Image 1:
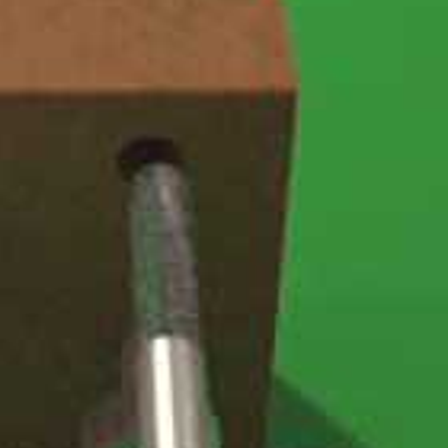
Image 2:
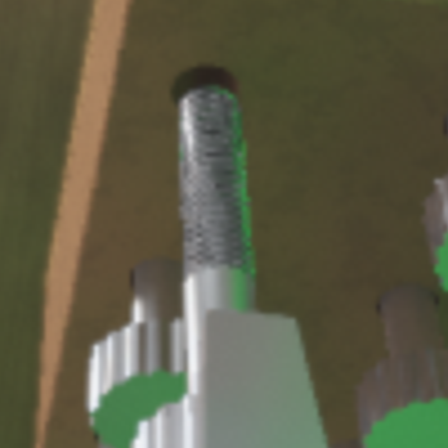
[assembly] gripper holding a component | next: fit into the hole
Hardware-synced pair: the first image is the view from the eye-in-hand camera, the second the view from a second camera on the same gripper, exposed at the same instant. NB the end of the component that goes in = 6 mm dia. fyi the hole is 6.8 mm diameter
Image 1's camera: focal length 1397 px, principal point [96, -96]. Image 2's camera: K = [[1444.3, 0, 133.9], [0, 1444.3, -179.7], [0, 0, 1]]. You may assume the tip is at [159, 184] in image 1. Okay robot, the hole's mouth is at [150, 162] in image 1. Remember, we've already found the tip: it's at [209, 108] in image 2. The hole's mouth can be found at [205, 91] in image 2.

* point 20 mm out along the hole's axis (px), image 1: [158, 318]
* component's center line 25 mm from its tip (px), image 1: [172, 395]
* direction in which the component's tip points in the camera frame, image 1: [0.00, -0.53, 0.85]
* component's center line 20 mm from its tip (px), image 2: [219, 275]
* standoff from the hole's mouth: 3.2 mm
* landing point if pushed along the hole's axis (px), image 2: [207, 85]
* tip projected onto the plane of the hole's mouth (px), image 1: [158, 162]
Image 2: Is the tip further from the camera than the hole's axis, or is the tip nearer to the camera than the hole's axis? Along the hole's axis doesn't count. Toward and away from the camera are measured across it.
nearer
